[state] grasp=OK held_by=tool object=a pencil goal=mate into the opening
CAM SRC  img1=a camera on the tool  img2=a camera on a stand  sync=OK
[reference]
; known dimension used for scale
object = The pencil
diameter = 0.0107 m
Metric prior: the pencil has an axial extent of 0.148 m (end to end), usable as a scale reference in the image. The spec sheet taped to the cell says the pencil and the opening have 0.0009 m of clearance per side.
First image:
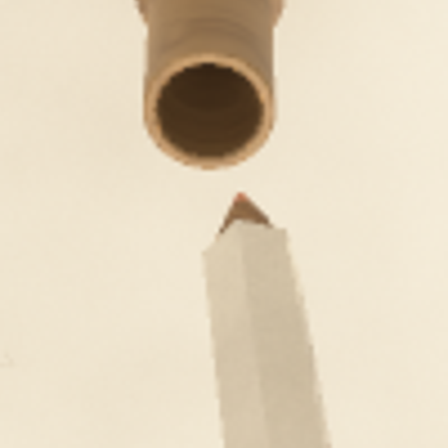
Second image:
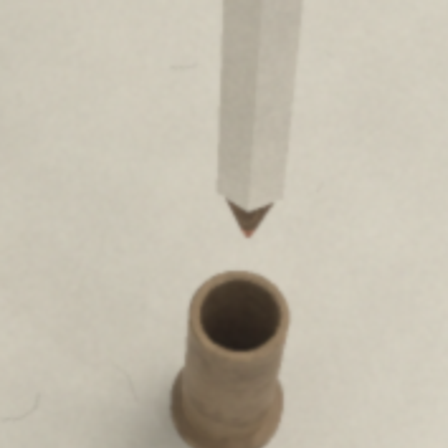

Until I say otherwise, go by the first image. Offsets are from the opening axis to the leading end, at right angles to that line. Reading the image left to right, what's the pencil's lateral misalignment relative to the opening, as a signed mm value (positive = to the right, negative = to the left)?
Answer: +3.6 mm
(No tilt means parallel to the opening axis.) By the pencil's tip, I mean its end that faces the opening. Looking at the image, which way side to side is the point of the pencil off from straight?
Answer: Left
